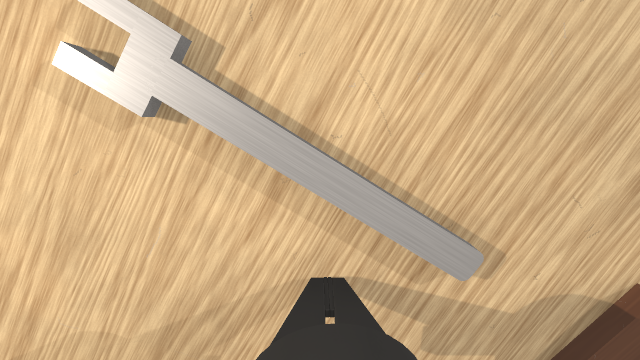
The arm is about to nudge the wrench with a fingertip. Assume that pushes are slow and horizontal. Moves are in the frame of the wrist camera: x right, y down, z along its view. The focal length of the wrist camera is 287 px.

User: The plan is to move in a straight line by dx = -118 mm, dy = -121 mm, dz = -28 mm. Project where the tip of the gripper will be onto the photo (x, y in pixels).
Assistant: (74, 41)

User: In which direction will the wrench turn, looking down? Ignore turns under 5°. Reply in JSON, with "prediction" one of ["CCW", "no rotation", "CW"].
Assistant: {"prediction": "CW"}

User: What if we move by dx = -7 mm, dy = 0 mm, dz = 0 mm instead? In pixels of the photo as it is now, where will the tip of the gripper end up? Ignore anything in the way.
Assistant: (314, 280)

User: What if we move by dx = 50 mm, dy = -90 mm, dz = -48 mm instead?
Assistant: (456, 93)

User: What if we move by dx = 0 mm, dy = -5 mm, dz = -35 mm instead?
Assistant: (329, 297)
